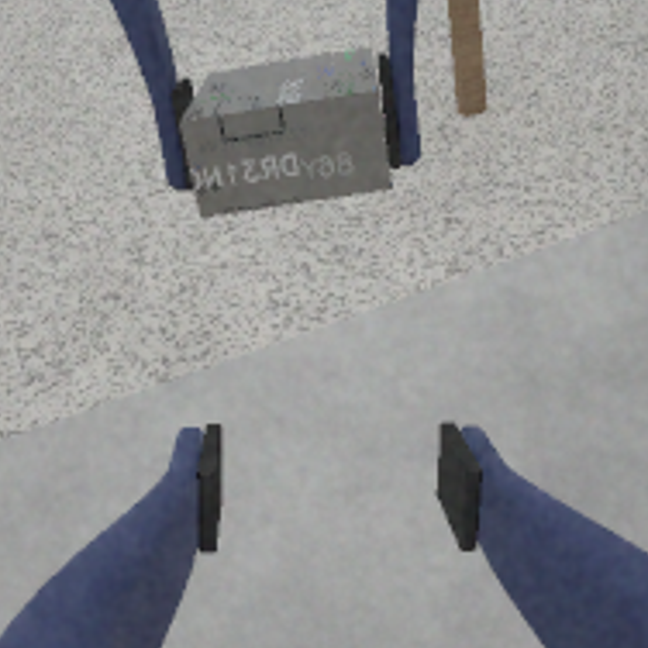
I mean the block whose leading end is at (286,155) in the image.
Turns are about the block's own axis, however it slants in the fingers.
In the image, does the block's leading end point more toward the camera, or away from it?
toward
